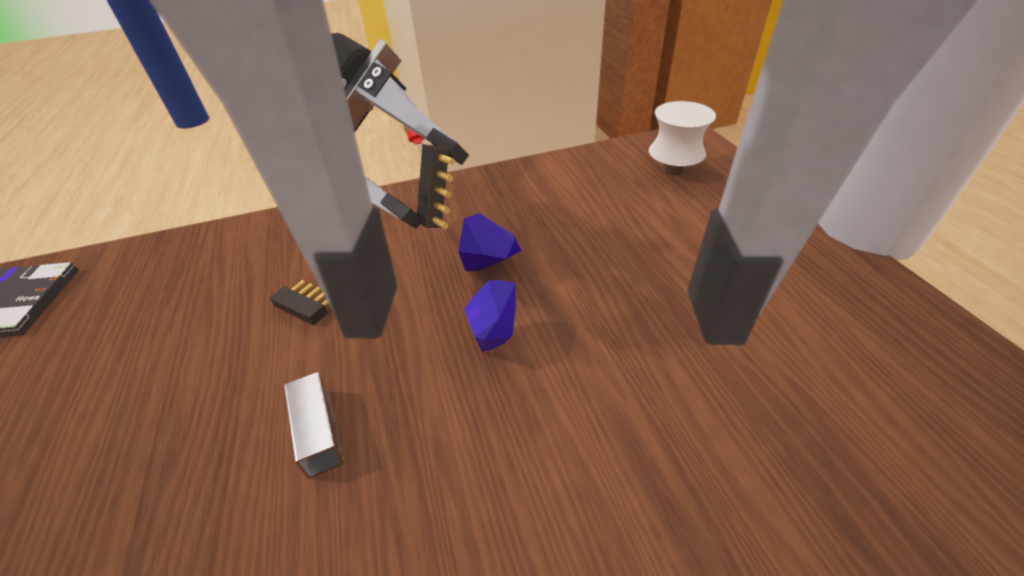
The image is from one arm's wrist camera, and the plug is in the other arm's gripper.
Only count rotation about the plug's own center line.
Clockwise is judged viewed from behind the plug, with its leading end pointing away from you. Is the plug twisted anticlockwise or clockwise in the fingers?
Clockwise
